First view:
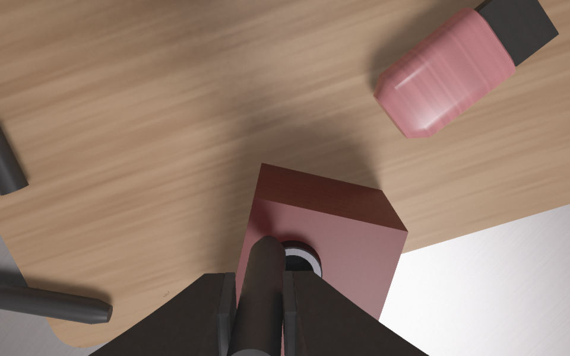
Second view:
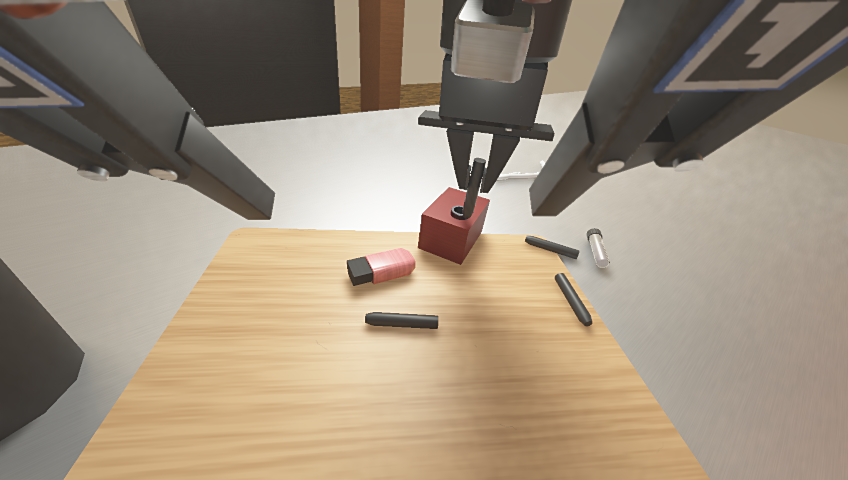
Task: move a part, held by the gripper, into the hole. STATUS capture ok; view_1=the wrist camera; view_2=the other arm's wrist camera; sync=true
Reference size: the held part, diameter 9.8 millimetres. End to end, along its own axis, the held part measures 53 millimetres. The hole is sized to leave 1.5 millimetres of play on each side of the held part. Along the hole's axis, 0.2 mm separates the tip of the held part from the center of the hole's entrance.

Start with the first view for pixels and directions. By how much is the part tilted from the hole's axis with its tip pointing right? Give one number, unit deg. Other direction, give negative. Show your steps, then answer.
Tip at (269, 246)
30 mm back along its center line: (261, 302)
If it were straight, that would be at (263, 303)
The difference has a component of 2.4 px left
At about 4.53 px/mm, that's 2.4 / 4.53 = 0.5 mm
Its rear end leans asin(0.5 / 30) = 1° that way, so its tip points right
Answer: 1
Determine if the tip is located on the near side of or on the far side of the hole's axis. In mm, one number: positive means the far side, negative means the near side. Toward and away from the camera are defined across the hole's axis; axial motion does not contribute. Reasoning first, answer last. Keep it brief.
The first view: tip at (269, 246), hole at (292, 275)
The second view: tip at (466, 216), hole at (460, 210)
Let g be the gap along the axis, d the offset away from the first view's camera, and s the offset to the right in the first view
s ≈ -6.9 mm
In the first view it looks -8.1 mm out along the axis: 0.47 g + 0.88 d + 0.05 s = -8.1
In the second view it looks -4.5 mm out along the axis: 0.87 g + 0.5 d + 0.03 s = -4.5
Solving: g = 0.2 mm, d = -8.9 mm
Answer: -8.9
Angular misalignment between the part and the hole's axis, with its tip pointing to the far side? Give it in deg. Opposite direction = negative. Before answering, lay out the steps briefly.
If it were straight, the part would be seen about 25° from end-on
It's seen about 25° from end-on
Its rear end leans 25 - 25 = 0°
Answer: 0
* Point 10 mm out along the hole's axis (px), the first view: (292, 293)
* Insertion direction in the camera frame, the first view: [0.01, -0.28, 0.96]
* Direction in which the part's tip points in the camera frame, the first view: [0.02, -0.28, 0.96]
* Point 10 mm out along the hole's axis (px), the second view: (462, 200)
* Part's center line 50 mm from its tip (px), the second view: (479, 163)
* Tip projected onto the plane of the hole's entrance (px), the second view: (466, 216)
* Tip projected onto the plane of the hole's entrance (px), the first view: (269, 245)
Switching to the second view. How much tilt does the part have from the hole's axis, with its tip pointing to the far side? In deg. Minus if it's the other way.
0
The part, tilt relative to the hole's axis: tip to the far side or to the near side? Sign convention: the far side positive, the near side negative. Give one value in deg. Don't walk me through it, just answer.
0
